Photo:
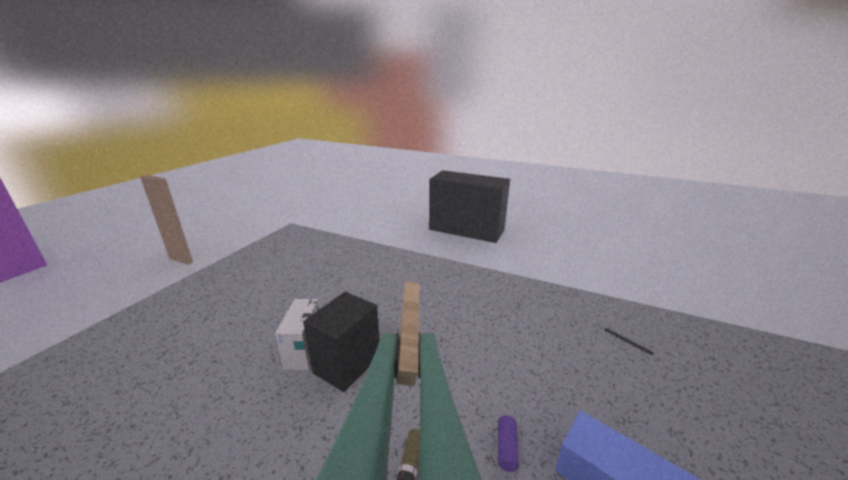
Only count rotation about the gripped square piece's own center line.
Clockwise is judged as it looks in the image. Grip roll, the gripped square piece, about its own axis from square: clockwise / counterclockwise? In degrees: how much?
11° clockwise
